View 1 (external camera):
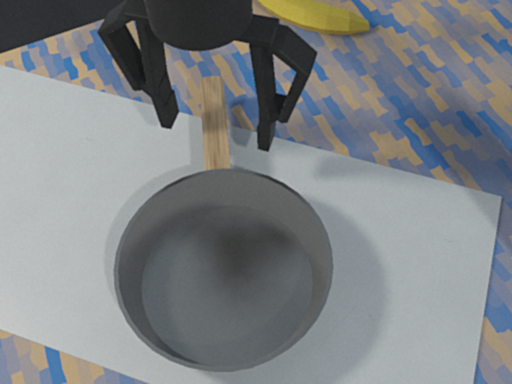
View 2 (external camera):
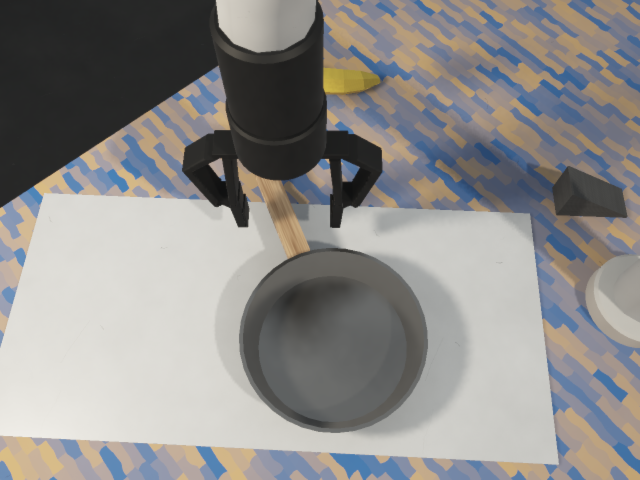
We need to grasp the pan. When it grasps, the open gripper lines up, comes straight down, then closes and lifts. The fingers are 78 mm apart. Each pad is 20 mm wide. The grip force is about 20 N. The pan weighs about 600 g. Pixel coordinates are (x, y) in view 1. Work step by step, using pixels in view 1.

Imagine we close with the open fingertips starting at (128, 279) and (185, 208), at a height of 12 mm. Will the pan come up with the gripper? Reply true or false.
Way in: a finger hits the pan at (171, 184).
Answer: false
